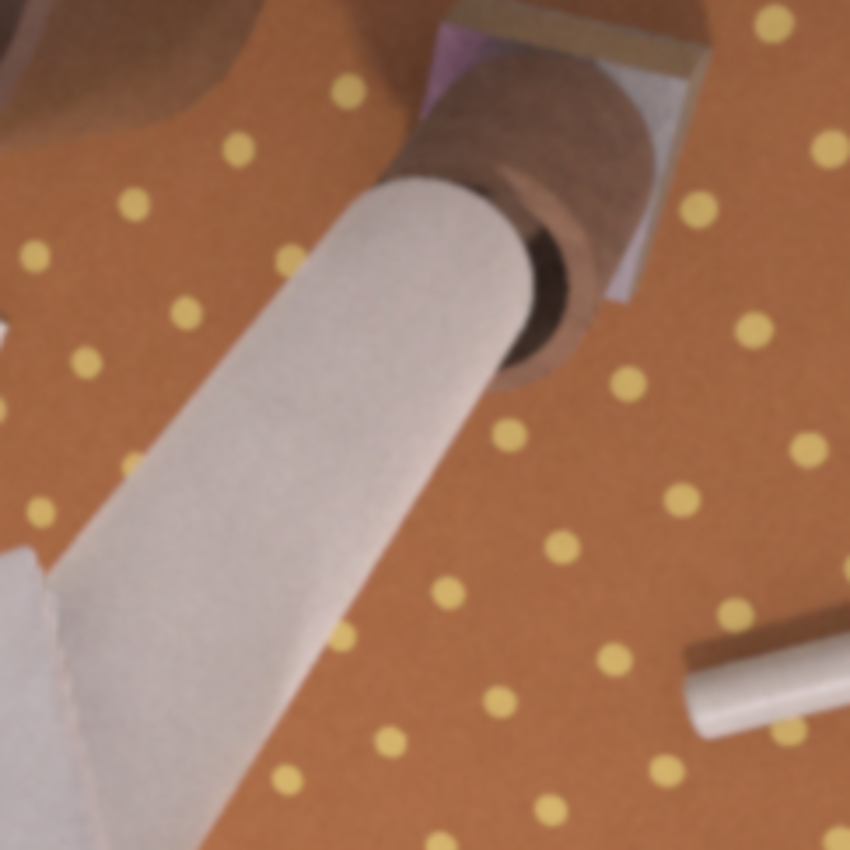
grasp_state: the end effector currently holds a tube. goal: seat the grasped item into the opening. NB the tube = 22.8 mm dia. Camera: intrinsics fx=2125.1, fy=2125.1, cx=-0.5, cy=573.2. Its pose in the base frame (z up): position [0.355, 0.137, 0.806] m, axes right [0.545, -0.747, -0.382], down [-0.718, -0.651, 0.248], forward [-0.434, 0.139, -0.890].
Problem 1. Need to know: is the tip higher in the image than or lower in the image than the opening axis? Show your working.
Tip at [427, 277], opening at [464, 280]
Gap along the axis ≈ 6.3 mm
Pushed straight in, it lands at [443, 252]
Its miss has a component of 23.6 px up in the image
Scale that way ≈ 8.16 px/mm
Offset = 23.6 / 8.16 = 2.9 mm
Answer: higher
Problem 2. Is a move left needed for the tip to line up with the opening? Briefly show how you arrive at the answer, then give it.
Tip at [427, 277], opening at [464, 280]
Gap along the axis ≈ 6.3 mm
Pushed straight in, it lands at [443, 252]
Its miss has a component of 25.0 px left
Scale that way ≈ 9.06 px/mm
Offset = 25.0 / 9.06 = 2.8 mm
Answer: no
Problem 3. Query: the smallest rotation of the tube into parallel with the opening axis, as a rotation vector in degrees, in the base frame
[1, 1, 1]
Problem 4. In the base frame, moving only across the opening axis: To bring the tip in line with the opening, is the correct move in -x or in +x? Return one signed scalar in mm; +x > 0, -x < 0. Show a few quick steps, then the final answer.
Move right ≈ 2.8 mm, along [0.46, -0.89, 0.02]
Move down in the image ≈ 2.9 mm, along [-0.83, -0.44, -0.33]
x: 2.8 × 0.46 + 2.9 × -0.83 = -1.1 mm
Answer: -1.1
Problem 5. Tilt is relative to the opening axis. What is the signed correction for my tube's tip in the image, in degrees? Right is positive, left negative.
-2°
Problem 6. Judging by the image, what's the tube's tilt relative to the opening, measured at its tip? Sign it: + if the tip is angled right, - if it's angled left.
2°
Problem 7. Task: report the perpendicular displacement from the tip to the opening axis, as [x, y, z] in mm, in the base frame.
[-1.2, -3.7, -0.9]
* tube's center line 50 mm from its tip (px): [255, 517]
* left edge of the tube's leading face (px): [328, 254]
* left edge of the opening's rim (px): [364, 259]
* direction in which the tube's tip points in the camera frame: [0.46, -0.54, 0.71]
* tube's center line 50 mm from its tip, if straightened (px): [273, 517]
